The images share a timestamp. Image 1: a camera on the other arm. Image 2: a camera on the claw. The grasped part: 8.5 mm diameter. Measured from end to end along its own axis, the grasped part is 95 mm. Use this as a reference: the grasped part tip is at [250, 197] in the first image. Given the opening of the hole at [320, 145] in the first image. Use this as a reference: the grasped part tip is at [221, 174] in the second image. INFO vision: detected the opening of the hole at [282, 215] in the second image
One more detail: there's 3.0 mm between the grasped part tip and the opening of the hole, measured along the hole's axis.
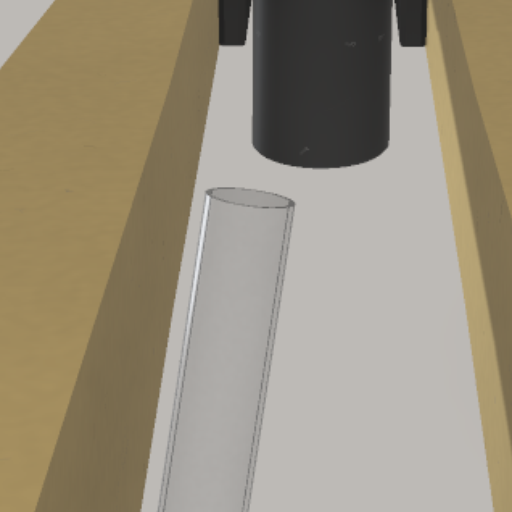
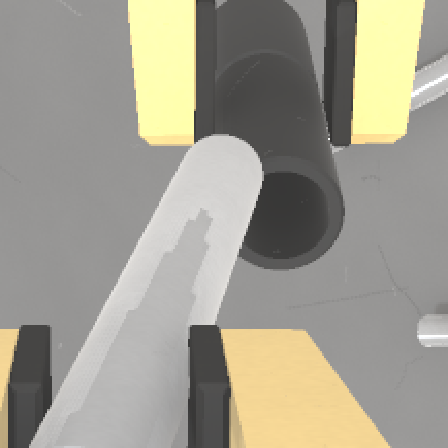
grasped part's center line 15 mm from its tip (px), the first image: [226, 355]
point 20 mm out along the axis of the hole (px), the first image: [318, 335]
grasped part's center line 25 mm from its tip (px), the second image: [196, 233]
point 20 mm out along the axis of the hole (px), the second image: [295, 301]
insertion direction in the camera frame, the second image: [-0.05, -0.48, 0.88]
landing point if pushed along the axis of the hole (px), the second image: [220, 163]
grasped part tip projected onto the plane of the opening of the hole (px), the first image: [250, 167]
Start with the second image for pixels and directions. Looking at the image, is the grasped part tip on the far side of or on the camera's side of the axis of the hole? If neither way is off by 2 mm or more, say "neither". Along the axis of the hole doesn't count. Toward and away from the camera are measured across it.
camera's side
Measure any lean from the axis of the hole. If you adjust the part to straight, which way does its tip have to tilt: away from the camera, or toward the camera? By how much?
Toward the camera, 12 degrees
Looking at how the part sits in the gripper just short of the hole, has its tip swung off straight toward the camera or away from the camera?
Its tip has swung 12° away from the camera.
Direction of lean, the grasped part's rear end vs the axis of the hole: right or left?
left
